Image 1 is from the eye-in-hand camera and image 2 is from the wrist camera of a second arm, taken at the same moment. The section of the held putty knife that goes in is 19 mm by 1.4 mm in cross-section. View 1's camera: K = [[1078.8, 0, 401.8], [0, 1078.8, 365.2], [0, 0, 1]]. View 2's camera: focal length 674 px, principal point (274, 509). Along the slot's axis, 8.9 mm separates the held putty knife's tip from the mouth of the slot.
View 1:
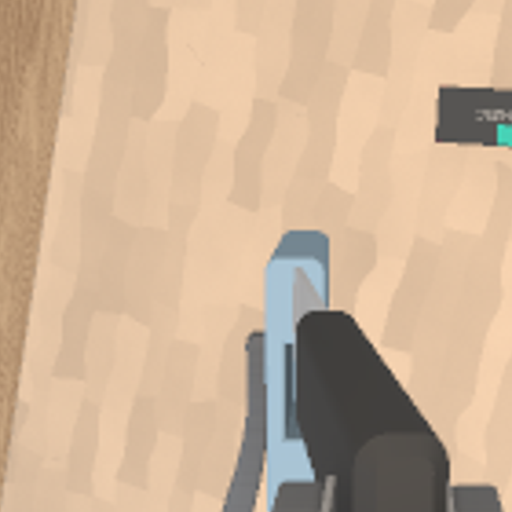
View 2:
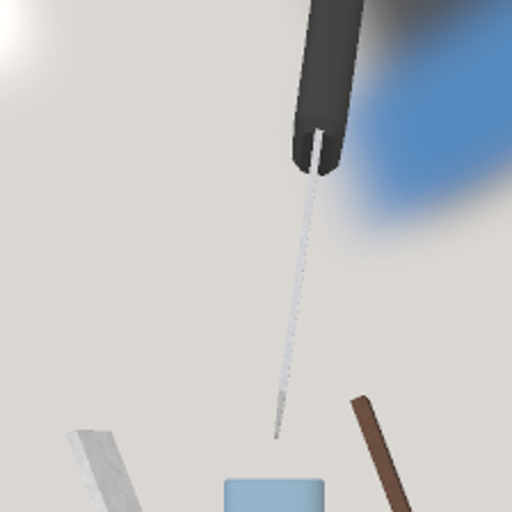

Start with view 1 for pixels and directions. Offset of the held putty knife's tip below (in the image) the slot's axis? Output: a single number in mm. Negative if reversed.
-21.5
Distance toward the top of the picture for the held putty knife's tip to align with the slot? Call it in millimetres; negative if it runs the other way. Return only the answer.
-21.5
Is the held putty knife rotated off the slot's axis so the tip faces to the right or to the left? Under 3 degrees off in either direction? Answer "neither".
Left
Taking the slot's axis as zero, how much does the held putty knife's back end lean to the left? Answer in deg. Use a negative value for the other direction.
-8.0
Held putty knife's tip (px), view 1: (294, 305)
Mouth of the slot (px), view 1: (294, 393)
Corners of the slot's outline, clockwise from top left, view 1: (285, 345), (304, 345), (304, 439), (285, 439)
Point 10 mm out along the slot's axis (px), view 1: (292, 405)
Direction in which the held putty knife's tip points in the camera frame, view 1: [-0.18, -0.24, 0.95]
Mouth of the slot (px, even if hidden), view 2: (273, 480)
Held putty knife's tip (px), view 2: (276, 437)
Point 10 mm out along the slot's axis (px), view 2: (273, 421)
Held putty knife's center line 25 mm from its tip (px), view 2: (293, 312)
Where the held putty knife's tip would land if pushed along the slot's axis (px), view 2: (276, 482)
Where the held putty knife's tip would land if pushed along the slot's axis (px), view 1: (296, 298)
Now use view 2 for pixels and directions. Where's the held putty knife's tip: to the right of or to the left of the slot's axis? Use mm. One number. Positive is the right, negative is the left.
0.4
